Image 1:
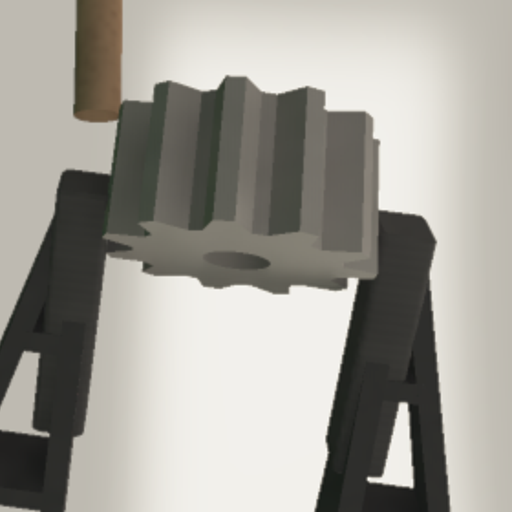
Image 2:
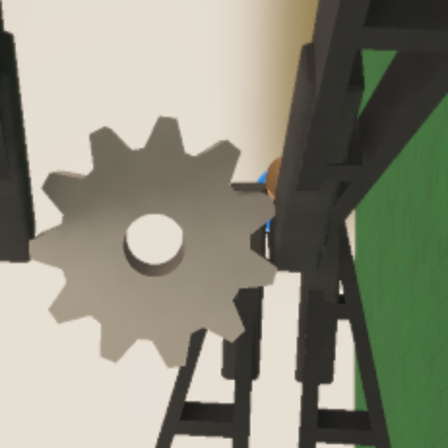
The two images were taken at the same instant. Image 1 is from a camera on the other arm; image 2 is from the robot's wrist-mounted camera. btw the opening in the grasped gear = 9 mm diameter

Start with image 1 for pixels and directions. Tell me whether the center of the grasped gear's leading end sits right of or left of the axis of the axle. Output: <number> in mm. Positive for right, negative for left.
21.5
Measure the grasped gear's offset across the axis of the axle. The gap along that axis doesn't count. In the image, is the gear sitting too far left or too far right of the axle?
Right
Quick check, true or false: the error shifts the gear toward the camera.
True
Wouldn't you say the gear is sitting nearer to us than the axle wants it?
Yes
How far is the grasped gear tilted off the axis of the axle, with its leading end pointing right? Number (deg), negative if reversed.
6
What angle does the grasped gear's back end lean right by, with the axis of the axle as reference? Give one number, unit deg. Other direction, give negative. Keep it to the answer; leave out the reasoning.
-6
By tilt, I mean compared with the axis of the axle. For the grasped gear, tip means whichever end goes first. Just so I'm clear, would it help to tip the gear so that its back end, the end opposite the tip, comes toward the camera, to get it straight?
No
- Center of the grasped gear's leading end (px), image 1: (246,129)
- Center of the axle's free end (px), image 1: (97,116)
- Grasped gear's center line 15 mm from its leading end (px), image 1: (238,234)
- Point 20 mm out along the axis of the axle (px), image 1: (95,250)
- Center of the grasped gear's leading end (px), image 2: (154,235)
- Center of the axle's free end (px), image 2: (287,178)
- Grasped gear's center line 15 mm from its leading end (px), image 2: (154,243)
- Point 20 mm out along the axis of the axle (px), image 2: (288,167)
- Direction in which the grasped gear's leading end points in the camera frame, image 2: [-0.01, -0.21, 0.98]
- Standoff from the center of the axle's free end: 4.4 mm
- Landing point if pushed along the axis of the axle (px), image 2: (157,236)
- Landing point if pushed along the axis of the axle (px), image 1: (245,98)
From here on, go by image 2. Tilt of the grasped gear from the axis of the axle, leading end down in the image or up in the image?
Up
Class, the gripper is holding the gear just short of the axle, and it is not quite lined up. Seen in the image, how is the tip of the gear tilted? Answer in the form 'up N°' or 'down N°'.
up 6°
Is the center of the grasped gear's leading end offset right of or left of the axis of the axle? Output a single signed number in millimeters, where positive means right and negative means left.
-21.2
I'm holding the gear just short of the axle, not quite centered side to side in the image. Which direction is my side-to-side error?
Leftward.
